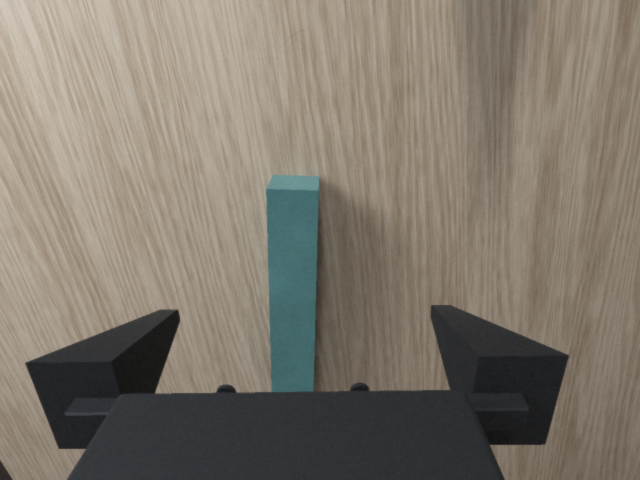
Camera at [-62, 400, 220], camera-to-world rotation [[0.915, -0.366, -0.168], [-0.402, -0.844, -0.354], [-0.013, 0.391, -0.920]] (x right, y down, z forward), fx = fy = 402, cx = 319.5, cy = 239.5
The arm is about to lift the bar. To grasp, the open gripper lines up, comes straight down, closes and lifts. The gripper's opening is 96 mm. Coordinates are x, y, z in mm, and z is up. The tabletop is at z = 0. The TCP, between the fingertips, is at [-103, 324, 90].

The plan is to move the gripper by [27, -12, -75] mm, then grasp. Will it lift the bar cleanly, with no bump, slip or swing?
No.
